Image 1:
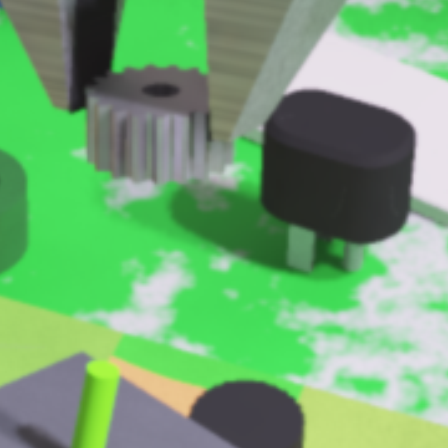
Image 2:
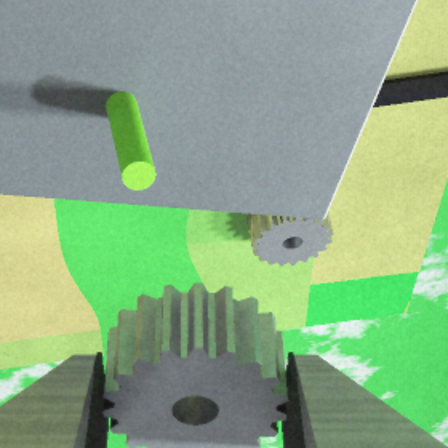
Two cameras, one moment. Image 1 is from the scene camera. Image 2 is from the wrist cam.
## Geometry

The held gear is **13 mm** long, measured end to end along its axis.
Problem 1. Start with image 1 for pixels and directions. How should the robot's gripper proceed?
Swing the held gear's back end 10 deg to the right and 4 deg toward the viewer, pivoting on its leading end. Shift the held gear 2.4 mm to the left and 0.8 mm toward the viewer. Then slide it straight on.
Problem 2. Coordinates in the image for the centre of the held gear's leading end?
(160, 156)
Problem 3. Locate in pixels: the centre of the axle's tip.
(103, 369)
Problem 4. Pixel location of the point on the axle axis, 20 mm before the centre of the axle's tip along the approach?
(121, 280)
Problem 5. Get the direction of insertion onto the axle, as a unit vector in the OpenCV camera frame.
[-0.17, 0.82, 0.54]
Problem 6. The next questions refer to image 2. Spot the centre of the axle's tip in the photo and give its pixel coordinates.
(138, 176)
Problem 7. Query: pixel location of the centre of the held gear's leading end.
(195, 346)
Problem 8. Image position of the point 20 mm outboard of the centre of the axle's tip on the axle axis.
(155, 244)
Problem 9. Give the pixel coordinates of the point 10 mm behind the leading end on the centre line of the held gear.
(195, 395)
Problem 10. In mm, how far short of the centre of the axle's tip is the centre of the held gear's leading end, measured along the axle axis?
47.0 mm
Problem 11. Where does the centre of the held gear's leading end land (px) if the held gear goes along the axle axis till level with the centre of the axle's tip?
(148, 167)
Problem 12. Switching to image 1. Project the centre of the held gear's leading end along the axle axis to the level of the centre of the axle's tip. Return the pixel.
(116, 370)
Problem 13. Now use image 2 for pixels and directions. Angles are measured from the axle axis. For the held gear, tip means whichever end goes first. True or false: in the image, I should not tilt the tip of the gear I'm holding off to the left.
False
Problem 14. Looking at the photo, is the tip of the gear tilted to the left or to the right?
To the right.
